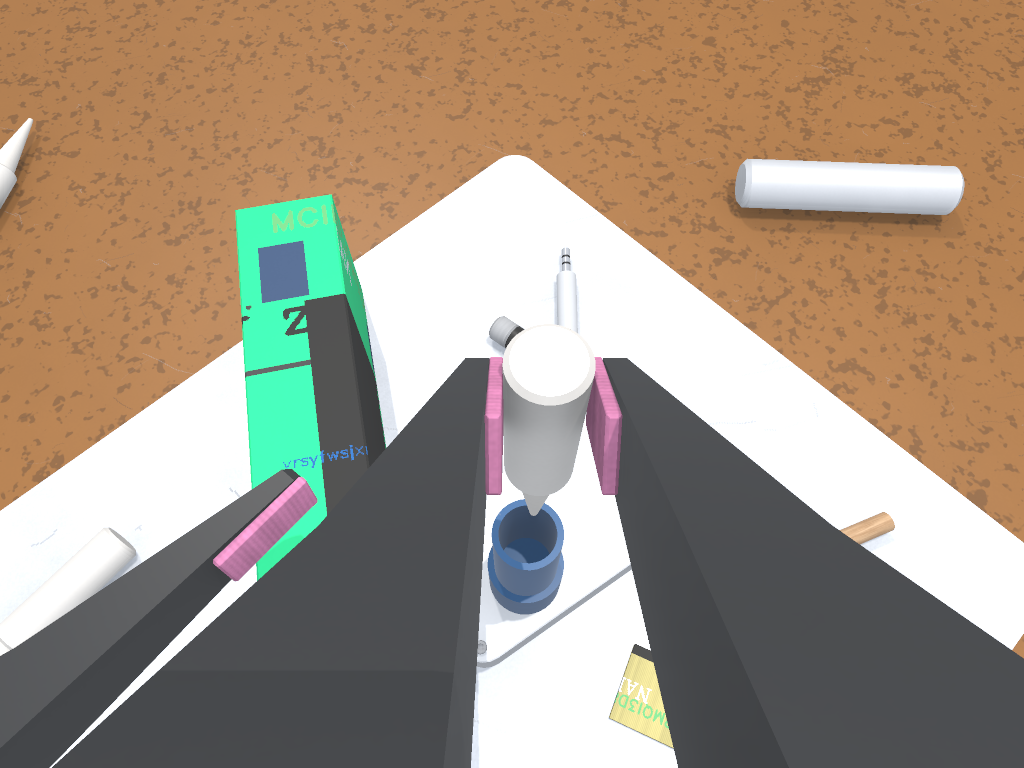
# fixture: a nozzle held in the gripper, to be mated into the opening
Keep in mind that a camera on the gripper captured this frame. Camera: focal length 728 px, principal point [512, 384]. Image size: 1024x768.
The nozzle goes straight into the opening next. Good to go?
Yes. It's lined up and straight, so guide it straight in.
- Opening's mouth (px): [527, 533]
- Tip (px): [533, 511]
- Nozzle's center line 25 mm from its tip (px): [537, 475]
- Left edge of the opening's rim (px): [498, 531]
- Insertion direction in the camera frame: [0.00, 0.46, 0.89]
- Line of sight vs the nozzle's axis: 17°
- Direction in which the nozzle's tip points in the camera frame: [0.00, 0.46, 0.89]
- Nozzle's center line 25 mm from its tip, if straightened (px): [536, 475]
